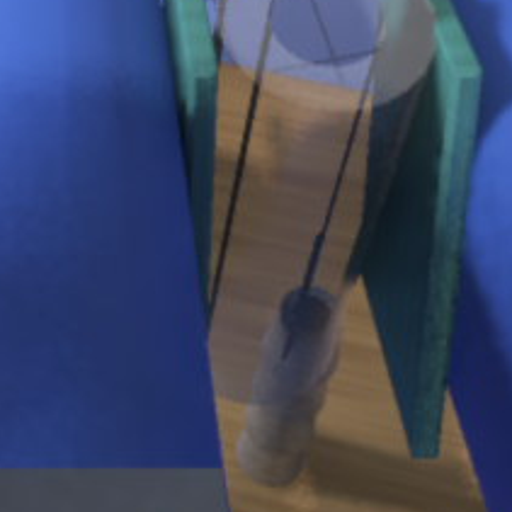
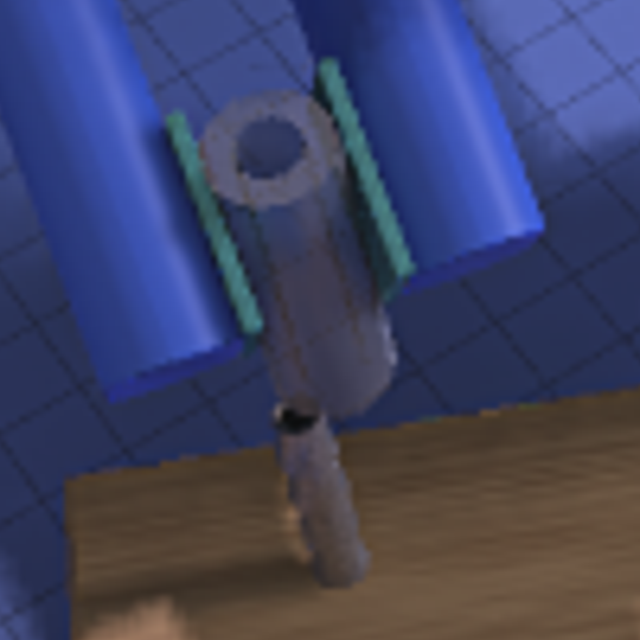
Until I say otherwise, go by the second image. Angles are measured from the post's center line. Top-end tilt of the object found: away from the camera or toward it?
The top end is tilted 3° toward the camera.
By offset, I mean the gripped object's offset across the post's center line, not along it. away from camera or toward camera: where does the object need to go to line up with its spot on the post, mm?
toward camera, 2.2 mm
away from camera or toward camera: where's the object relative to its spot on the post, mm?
away from camera, 2.2 mm
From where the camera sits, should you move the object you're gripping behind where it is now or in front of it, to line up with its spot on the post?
In front
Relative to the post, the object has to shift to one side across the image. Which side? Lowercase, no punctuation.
left
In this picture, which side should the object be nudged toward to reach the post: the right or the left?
It should be nudged toward the left.
